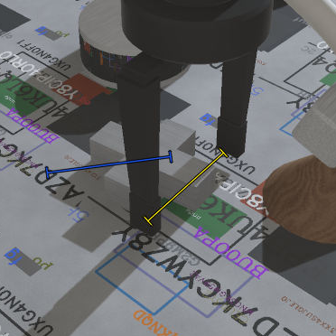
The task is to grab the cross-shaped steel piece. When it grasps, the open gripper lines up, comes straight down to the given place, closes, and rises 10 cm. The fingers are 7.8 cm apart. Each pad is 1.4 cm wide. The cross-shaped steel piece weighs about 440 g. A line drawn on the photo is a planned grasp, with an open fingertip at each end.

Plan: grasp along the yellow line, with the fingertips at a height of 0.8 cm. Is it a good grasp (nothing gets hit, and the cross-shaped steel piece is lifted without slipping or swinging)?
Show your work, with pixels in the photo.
Open fingertips: (147, 220) and (223, 152)
Way in: clear.
The fingers overlap it by 1.2 cm from their tips.
Width at the pads: 2.2 cm
Once gripped, the pads press on it head-on.
Weight: about 440 g
Center of mass: (151, 164), 2.8 cm horizontally from the middle of where it's gripped
The pads can hold that.
Answer: Yes
